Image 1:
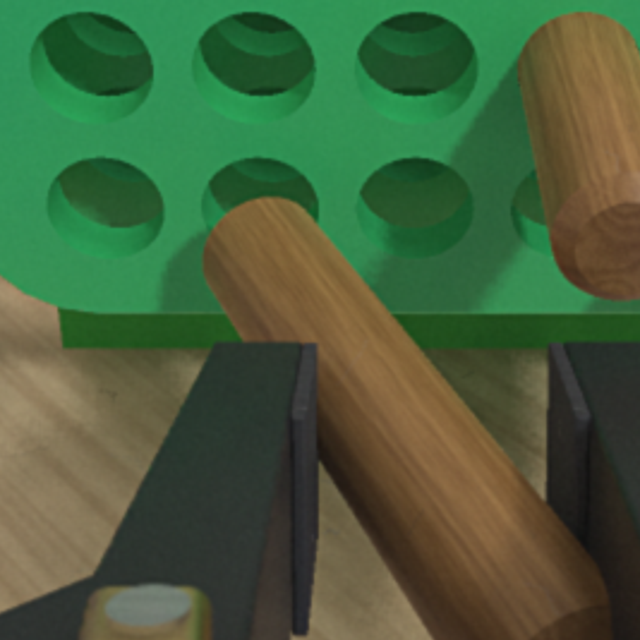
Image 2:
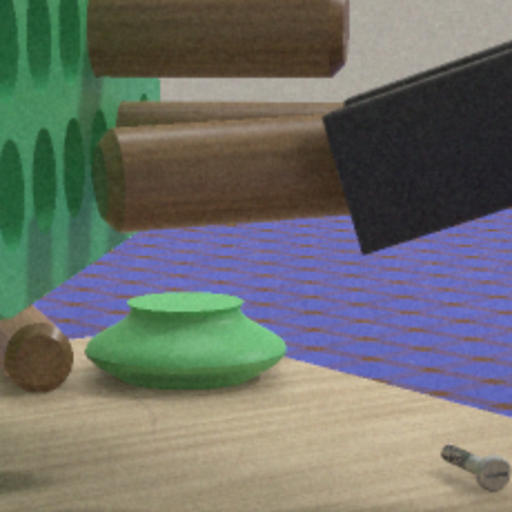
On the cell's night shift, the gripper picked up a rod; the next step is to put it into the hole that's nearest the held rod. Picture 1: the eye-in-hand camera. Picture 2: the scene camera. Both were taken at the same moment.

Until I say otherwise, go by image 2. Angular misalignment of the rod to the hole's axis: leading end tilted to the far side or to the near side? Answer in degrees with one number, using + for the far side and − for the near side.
-24
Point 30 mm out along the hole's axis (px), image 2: (258, 183)
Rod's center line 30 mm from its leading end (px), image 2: (306, 167)
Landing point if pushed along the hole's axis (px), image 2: (44, 181)
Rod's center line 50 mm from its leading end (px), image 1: (448, 511)
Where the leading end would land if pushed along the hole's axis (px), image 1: (260, 208)
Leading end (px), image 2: (100, 182)
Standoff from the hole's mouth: 7.9 mm
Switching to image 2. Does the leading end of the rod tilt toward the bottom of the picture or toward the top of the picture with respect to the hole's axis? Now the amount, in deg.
Down, 4°
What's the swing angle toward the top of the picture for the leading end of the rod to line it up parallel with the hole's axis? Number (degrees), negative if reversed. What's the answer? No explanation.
4
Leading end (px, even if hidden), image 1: (254, 244)
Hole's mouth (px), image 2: (44, 181)
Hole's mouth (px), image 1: (260, 209)
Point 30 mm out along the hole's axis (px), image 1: (237, 360)
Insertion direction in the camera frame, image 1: [0.00, -0.45, 0.89]
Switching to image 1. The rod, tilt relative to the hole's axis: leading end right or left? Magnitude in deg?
Left, 23°
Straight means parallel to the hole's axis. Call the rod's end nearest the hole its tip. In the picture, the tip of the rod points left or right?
left
